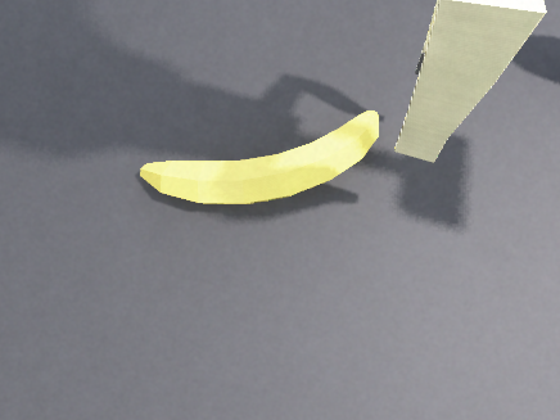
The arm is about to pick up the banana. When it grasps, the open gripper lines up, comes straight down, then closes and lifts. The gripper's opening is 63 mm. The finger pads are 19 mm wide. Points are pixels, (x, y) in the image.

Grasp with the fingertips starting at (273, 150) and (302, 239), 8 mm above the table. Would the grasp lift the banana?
Yes.
